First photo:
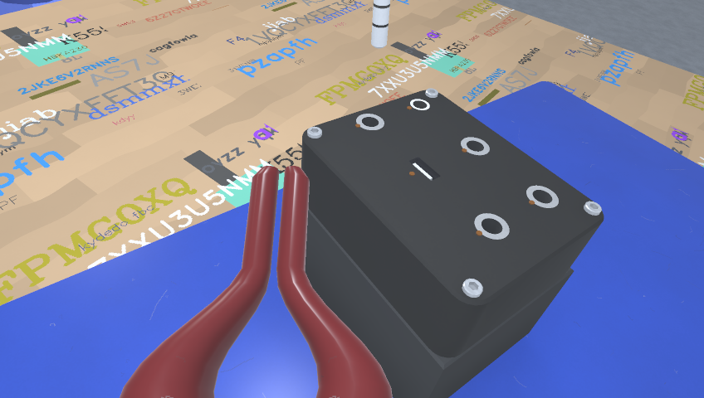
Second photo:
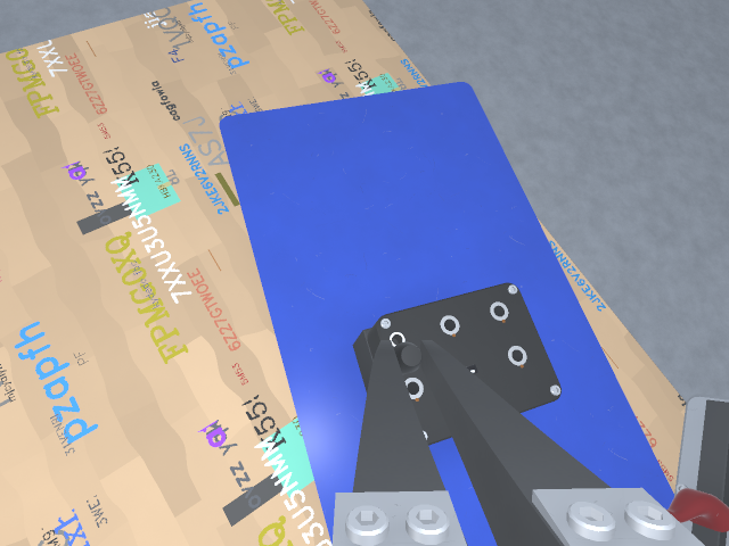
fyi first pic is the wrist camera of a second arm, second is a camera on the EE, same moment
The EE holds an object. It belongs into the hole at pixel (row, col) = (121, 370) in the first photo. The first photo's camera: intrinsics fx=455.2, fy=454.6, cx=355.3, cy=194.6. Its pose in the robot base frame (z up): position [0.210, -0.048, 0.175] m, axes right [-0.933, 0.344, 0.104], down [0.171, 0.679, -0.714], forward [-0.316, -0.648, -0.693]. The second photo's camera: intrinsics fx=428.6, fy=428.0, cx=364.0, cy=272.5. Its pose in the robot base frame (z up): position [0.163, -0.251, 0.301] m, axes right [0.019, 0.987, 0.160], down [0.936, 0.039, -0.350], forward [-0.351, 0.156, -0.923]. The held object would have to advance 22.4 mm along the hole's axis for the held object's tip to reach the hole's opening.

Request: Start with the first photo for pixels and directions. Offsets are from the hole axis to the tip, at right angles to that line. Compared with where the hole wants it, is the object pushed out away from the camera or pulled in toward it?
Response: Pushed out
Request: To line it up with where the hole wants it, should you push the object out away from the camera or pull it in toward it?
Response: Pull in
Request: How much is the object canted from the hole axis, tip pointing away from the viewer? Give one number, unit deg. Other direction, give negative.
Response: 1
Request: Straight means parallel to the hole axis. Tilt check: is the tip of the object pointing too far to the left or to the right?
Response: right
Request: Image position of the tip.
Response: (378, 45)
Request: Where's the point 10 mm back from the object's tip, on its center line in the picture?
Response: (380, 21)
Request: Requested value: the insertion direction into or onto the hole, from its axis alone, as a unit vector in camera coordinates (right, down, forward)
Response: [-0.10, 0.71, 0.69]
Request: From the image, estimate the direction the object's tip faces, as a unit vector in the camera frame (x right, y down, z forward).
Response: [-0.03, 0.71, 0.70]
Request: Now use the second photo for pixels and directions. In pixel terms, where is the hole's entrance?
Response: (413, 388)
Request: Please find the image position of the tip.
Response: (385, 365)
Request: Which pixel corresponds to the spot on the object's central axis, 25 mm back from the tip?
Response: (395, 361)
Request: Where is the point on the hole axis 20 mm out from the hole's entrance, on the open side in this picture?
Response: (423, 384)
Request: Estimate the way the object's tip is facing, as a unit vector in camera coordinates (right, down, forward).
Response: [-0.15, 0.28, 0.95]
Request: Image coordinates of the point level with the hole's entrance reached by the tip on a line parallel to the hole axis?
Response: (376, 372)
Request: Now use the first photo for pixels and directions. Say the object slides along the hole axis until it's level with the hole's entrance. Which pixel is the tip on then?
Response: (371, 93)
